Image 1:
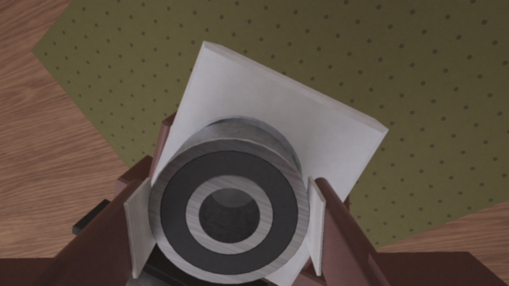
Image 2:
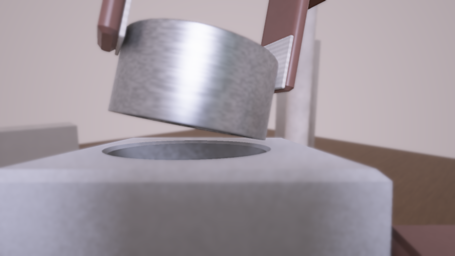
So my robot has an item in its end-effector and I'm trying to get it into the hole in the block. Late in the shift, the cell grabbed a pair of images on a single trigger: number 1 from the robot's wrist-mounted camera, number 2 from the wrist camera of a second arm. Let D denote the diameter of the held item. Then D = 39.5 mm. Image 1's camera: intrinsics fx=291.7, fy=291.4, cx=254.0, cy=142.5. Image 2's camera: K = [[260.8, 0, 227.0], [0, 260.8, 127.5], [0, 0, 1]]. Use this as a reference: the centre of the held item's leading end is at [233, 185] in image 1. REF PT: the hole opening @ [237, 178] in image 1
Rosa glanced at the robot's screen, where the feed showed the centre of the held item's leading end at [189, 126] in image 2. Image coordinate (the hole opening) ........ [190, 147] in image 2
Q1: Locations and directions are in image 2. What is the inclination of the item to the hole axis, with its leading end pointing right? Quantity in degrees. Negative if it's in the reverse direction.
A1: -10.8

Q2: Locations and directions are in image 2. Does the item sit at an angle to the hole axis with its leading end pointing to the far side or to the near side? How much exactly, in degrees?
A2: Near side, 3.3 degrees

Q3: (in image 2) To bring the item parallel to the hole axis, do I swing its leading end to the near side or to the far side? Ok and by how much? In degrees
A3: Far side, 3.3 degrees

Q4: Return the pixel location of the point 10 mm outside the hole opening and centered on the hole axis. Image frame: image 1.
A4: [229, 191]

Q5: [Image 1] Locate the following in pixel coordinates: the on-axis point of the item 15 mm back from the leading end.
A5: [230, 208]

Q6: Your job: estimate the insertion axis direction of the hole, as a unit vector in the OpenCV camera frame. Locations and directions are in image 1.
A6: [0.17, -0.25, 0.95]

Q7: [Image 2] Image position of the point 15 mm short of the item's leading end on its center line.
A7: [200, 70]

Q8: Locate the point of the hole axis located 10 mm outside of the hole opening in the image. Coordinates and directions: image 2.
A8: [190, 108]

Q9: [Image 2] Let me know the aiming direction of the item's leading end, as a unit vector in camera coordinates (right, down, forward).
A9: [-0.18, 0.98, -0.04]

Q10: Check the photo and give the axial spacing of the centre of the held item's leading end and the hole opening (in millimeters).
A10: 5.4 mm

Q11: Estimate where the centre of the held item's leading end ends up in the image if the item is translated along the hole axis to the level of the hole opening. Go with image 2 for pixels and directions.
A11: [189, 147]

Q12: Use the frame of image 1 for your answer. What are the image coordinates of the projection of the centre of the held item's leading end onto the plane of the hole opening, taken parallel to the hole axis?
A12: [237, 178]

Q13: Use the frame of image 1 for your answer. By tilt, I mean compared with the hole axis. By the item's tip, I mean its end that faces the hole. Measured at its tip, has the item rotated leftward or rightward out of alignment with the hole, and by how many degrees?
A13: Leftward, 11.3°
